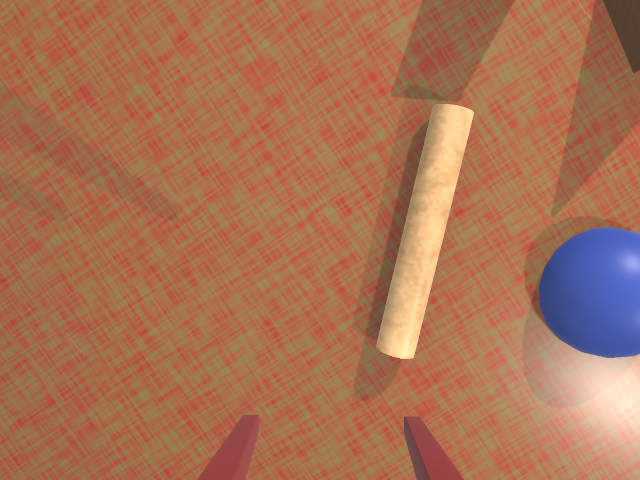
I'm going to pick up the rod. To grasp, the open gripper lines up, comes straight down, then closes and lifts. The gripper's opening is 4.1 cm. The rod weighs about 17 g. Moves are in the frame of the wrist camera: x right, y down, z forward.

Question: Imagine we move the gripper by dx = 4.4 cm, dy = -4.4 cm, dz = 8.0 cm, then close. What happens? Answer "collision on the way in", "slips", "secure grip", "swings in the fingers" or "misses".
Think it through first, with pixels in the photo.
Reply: Open fingertips: (377, 256) and (467, 256)
Their height above the table: 0.7 cm
Way in: clear.
The fingers overlap it by 1.1 cm from their tips.
Width at the pads: 1.9 cm
Once gripped, the pads press on it about 10° from head-on.
Weight: about 17 g
Center of mass: (423, 233), 1.1 cm horizontally from the middle of where it's gripped
The pads can hold that.
Answer: secure grip
